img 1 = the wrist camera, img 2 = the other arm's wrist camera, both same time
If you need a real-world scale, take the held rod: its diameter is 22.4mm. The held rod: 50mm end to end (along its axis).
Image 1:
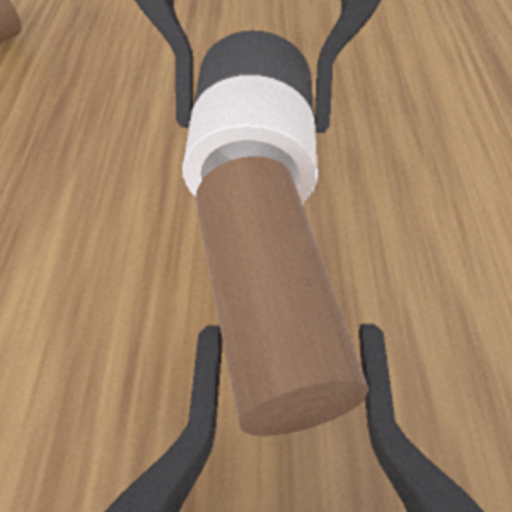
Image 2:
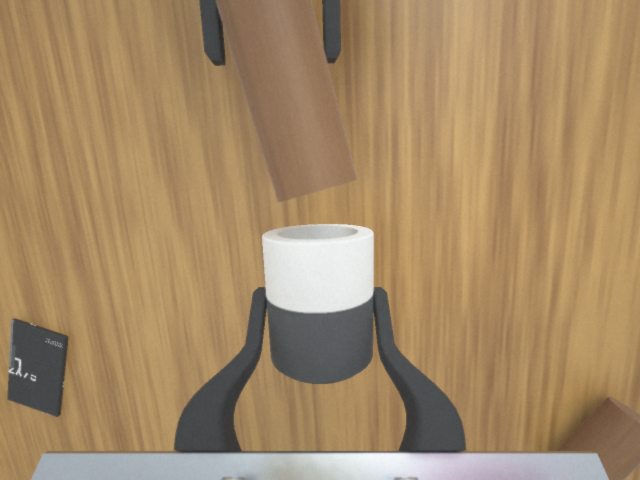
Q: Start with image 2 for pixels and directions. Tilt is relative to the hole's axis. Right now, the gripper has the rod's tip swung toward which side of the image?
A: Right
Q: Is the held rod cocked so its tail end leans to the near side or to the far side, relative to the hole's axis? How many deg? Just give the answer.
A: Far side, 1 degree
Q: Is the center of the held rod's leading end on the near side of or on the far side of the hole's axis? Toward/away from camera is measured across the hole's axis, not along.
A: Near side
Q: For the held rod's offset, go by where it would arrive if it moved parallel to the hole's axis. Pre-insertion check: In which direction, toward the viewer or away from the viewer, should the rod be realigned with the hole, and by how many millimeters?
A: Away from the viewer, 7.9 mm
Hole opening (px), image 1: (250, 177)
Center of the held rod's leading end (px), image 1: (245, 193)
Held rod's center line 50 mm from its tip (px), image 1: (305, 410)
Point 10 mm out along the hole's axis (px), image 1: (248, 207)
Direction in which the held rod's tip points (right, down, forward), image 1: [-0.25, -0.78, 0.57]
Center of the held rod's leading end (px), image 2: (317, 190)
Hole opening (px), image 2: (317, 231)
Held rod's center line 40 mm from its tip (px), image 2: (273, 35)
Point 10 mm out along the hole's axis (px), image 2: (316, 198)
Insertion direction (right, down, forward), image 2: [0.03, 0.98, 0.19]
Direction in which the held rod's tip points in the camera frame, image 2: [0.27, 0.95, 0.17]
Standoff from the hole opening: 12.6 mm
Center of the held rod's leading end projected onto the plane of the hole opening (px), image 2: (318, 236)
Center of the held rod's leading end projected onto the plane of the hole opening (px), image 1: (248, 154)
